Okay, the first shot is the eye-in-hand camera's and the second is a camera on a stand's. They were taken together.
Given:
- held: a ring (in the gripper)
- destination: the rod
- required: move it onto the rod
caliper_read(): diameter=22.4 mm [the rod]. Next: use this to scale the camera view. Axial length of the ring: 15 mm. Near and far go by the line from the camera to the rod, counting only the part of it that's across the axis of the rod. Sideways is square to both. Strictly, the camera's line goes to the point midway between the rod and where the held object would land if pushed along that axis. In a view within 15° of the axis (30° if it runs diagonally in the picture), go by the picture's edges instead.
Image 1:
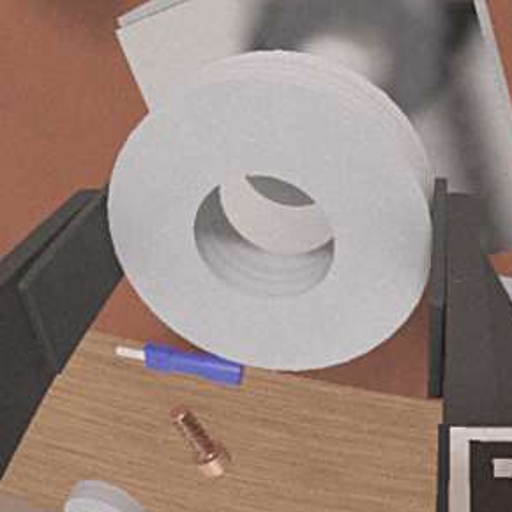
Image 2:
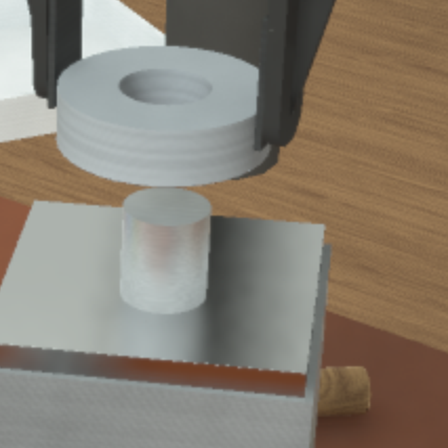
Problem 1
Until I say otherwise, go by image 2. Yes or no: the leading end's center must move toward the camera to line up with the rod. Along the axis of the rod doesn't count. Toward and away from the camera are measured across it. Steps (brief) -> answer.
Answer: Image 2: leading end at [162, 141], rod at [167, 206]
Image 1: leading end at [282, 197], rod at [291, 156]
Let g be the gap along the axis, d the offset away from image 2's camera, and s the offset to the right in image 2
s ≈ -1.8 mm
In image 2 it looks 16.2 mm out along the axis: 0.9 g + 0.44 d = 16.2
In image 1 it looks 1.8 mm across the axis (right is positive): 0.77 d - 0.63 s = 1.8
Solving: g = 17.6 mm, d = 0.9 mm
So: yes
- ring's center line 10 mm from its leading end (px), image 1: [269, 225]
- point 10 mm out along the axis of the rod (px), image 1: [280, 178]
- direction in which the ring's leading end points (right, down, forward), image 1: [0.03, -0.52, 0.86]
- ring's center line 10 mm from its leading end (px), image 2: [164, 105]
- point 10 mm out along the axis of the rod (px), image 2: [168, 170]
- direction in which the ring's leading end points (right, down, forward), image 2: [0.01, 0.88, 0.48]
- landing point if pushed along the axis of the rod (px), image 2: [160, 204]
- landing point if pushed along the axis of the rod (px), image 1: [301, 157]
